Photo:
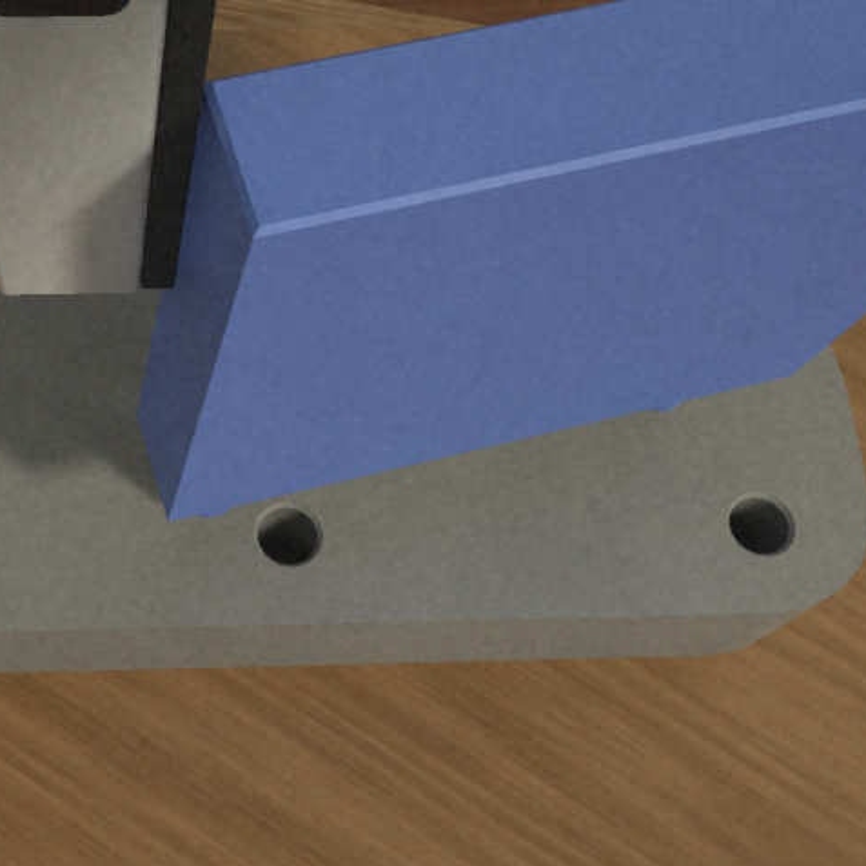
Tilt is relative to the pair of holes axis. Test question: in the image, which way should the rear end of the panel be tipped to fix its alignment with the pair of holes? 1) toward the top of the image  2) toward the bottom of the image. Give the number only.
1

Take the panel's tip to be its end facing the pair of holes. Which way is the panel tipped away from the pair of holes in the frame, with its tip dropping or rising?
rising

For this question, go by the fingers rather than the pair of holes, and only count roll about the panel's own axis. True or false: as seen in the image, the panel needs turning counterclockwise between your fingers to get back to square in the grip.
False

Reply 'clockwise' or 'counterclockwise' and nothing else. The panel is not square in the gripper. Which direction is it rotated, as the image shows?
counterclockwise

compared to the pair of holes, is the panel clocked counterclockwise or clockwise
counterclockwise

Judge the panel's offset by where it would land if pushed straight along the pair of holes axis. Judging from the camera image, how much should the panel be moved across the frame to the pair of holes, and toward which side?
8.2 mm toward the right

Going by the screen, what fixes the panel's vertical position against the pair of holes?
Bring it lower
